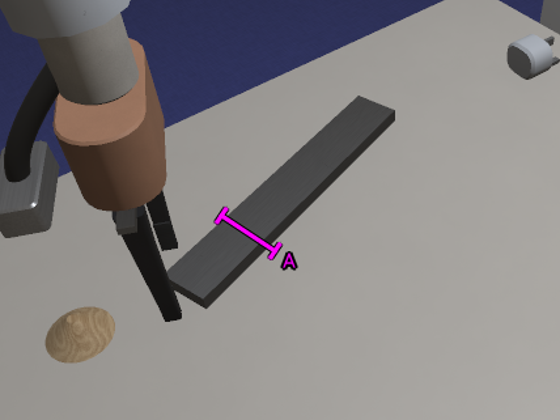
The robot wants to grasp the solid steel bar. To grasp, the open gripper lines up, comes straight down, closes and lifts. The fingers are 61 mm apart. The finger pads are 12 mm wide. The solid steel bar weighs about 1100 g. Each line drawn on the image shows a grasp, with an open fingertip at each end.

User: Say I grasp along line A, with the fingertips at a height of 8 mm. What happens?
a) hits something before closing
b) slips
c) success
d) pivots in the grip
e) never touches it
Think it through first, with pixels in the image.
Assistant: Open fingertips: (221, 215) and (274, 251)
Way in: clear.
The fingers overlap it by 5 mm from their tips.
Width at the pads: 42 mm
Once gripped, the pads press on it about 5° from head-on.
Weight: about 1100 g
Center of mass: (291, 189), 59 mm horizontally from the middle of where it's gripped
That's more twist than the pads can resist.
Answer: d
